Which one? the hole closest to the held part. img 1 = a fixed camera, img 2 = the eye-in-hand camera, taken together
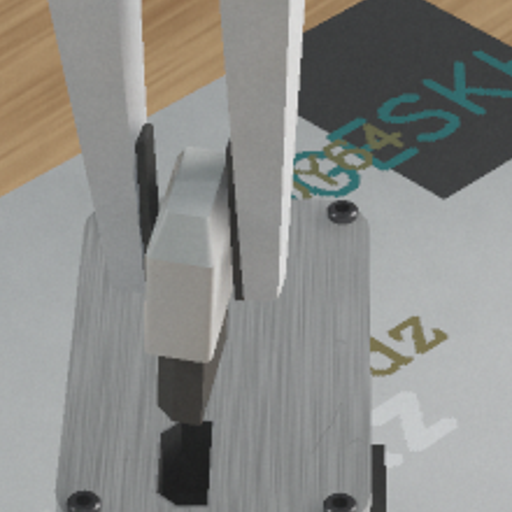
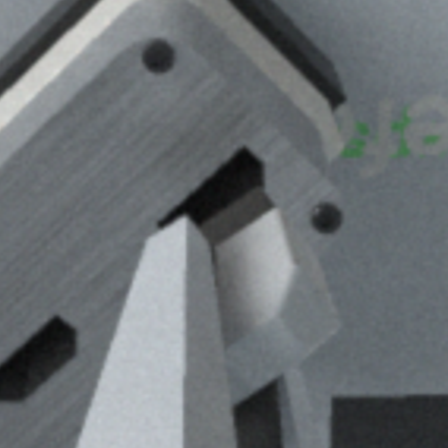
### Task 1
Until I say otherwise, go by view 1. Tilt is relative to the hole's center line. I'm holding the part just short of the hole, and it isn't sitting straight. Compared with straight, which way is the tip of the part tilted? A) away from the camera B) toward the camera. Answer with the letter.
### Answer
A
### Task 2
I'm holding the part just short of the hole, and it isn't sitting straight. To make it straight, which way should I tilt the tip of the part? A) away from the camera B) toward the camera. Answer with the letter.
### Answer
B
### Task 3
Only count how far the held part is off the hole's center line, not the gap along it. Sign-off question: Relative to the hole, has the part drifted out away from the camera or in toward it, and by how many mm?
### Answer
In toward the camera, 1.5 mm
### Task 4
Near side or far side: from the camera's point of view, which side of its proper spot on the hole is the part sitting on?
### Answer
Near side
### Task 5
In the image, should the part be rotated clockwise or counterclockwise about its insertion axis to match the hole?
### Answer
counterclockwise
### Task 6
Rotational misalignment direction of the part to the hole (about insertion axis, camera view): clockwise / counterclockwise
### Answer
clockwise
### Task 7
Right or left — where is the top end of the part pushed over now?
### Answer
It is pushed over to the right.
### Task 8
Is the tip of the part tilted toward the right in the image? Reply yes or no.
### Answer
no
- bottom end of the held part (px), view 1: (190, 378)
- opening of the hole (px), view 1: (184, 462)
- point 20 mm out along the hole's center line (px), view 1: (182, 377)
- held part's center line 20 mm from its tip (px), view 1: (193, 295)
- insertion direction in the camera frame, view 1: [-0.02, 0.79, 0.61]
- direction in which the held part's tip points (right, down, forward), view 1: [-0.07, 0.74, 0.67]
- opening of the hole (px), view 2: (216, 200)
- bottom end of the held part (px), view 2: (219, 240)
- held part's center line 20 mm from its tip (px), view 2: (226, 289)
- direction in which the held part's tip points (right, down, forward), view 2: [-0.05, -0.24, 0.97]
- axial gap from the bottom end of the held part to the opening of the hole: 0.0208 m
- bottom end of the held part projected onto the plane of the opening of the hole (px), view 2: (216, 190)
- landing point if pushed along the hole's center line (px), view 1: (192, 467)
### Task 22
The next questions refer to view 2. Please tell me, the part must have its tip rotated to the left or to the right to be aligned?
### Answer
To the right.
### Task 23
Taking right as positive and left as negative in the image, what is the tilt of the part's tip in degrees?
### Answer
-2°
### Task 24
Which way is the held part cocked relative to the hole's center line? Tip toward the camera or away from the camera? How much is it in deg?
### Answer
away, 5°
